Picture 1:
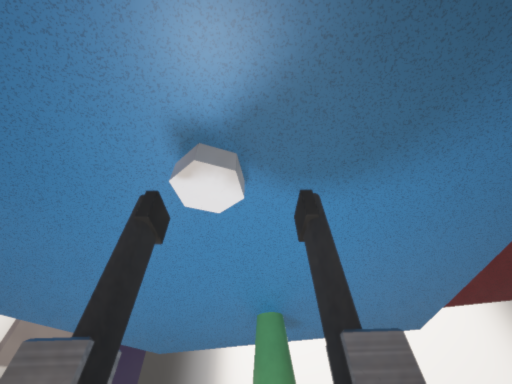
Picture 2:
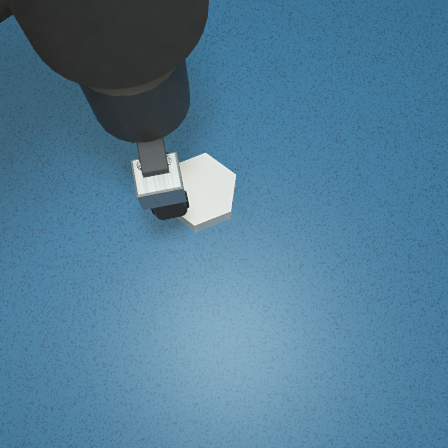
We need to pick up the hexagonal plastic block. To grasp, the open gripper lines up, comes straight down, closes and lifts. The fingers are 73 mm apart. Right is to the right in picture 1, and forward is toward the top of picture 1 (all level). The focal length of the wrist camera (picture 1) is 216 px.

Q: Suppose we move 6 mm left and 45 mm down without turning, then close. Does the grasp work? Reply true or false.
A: false

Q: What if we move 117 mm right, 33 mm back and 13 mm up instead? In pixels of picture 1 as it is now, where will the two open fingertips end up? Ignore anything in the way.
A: [361, 250] and [473, 248]

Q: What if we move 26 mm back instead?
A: [177, 232] and [291, 230]

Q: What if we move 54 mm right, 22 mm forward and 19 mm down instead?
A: [262, 150] and [393, 150]

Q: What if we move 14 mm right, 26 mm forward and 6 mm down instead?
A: [181, 159] and [330, 159]
